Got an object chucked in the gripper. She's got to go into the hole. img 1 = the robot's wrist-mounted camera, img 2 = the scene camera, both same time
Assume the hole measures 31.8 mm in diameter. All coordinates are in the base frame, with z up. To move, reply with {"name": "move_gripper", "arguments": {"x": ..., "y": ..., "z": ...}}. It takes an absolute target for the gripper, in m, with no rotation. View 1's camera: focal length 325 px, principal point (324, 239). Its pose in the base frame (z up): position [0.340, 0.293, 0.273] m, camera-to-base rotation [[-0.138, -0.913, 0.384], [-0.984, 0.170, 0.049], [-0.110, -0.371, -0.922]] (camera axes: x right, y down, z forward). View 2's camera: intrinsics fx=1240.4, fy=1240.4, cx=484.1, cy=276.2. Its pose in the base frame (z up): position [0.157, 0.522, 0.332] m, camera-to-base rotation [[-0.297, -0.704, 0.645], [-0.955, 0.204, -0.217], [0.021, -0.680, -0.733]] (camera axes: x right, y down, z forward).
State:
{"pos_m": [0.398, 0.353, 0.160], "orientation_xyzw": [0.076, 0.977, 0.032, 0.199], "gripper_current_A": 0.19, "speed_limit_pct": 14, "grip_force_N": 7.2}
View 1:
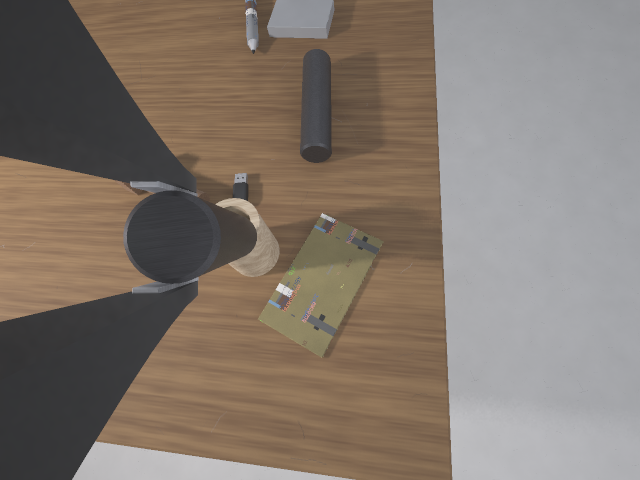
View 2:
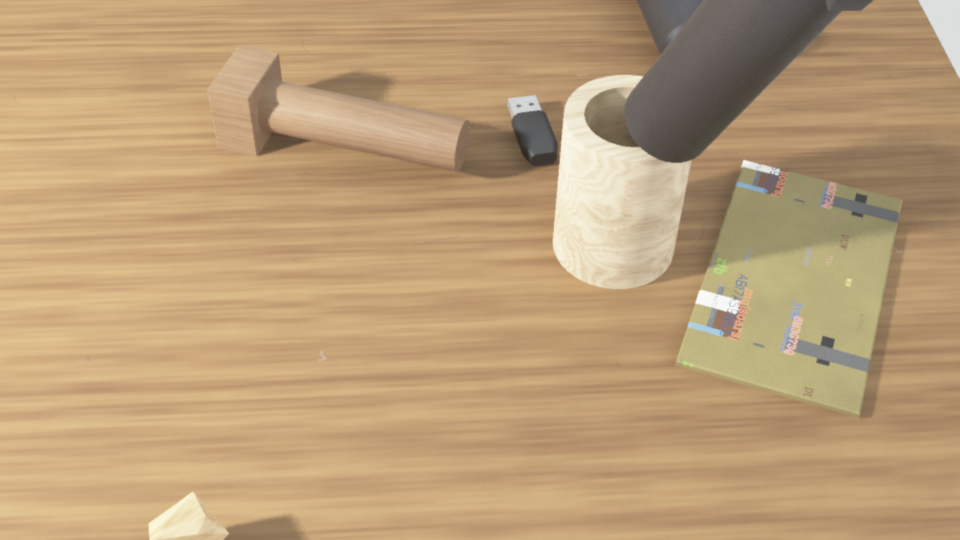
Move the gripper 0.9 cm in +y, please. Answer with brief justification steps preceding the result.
Now at [0.398, 0.353, 0.160]
Move by [0.000, 0.009, 0.000]
x: 0.398 + 0.000 = 0.398
y: 0.353 + 0.009 = 0.362
z: 0.160 + 0.000 = 0.160
=> {"name": "move_gripper", "arguments": {"x": 0.398, "y": 0.362, "z": 0.160}}
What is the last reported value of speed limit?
14%
